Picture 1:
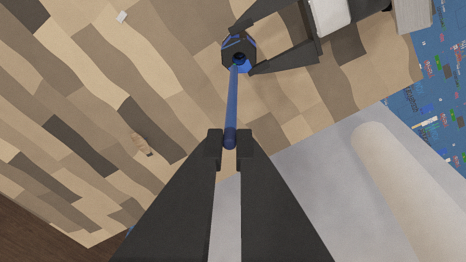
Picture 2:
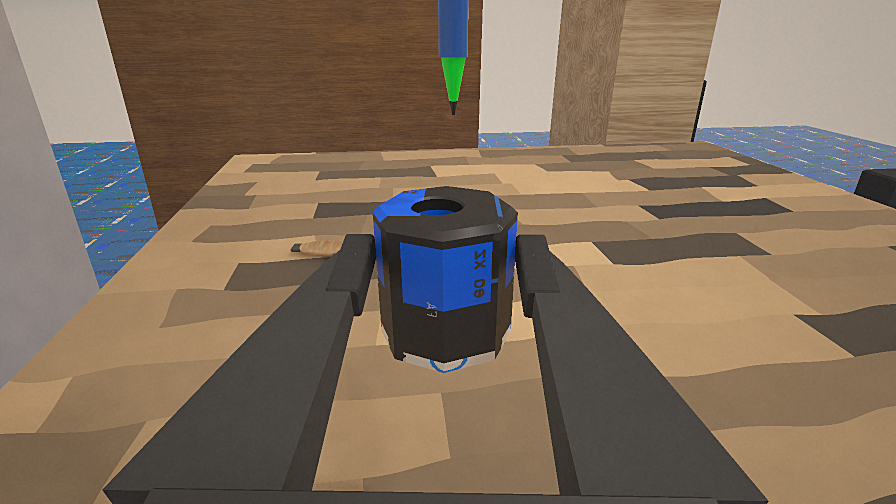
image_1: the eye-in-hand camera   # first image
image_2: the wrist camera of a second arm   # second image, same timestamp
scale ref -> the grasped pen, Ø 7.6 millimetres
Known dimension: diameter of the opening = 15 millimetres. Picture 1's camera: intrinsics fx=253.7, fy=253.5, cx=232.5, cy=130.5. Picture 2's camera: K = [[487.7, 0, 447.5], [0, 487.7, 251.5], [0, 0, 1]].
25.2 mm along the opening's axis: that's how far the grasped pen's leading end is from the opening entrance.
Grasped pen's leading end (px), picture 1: [234, 63]
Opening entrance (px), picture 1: [239, 59]
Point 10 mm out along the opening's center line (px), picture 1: [239, 61]
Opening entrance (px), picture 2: [436, 205]
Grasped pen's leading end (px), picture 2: [453, 114]
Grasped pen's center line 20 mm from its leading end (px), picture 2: [453, 34]
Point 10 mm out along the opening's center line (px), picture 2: [436, 171]
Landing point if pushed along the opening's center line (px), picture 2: [453, 201]
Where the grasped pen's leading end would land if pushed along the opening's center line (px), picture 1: [234, 56]

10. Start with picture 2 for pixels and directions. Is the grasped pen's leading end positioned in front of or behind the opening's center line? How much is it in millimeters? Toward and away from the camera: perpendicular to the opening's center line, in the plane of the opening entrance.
Behind, 2.9 mm

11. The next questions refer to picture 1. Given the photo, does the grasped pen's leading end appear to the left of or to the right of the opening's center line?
Left
